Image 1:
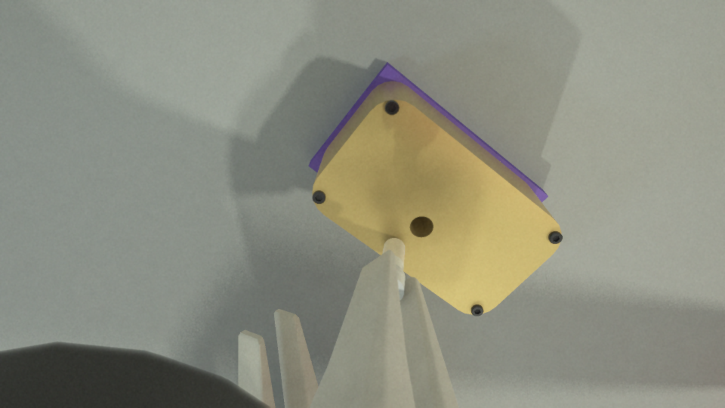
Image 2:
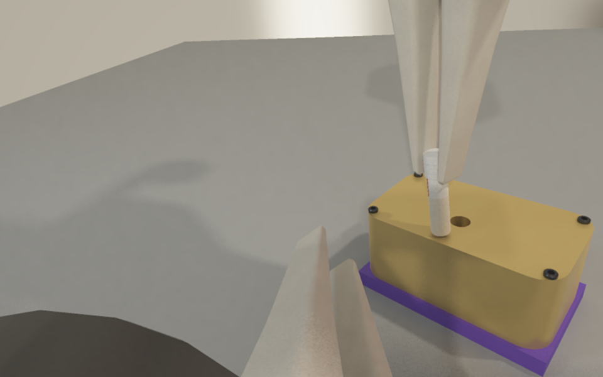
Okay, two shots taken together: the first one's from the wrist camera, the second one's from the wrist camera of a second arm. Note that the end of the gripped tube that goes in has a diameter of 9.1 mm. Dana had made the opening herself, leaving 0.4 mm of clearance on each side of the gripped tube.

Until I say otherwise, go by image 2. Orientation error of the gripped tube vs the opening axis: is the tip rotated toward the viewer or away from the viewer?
toward
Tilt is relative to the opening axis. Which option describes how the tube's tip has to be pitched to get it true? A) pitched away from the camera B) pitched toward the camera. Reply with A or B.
A
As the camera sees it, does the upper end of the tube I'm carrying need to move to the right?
Yes
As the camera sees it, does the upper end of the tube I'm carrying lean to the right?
No
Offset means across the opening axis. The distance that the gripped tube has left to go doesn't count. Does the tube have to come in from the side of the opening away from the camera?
No
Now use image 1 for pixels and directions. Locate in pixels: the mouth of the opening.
(421, 226)
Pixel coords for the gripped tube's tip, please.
(394, 247)
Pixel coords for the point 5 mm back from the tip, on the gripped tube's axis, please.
(393, 251)
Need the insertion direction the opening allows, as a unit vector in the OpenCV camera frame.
[0.03, -0.39, 0.92]
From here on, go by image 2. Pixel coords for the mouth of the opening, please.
(460, 221)
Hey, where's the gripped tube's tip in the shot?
(440, 232)
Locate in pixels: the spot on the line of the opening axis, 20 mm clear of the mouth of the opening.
(463, 187)
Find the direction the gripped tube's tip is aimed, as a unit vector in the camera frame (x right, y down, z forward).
[0.18, 0.91, 0.37]
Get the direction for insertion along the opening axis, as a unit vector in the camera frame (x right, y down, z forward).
[0.11, 0.86, 0.49]
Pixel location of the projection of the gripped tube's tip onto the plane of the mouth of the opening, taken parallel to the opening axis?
(440, 233)
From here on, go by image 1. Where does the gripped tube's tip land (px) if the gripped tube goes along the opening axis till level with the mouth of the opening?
(394, 246)
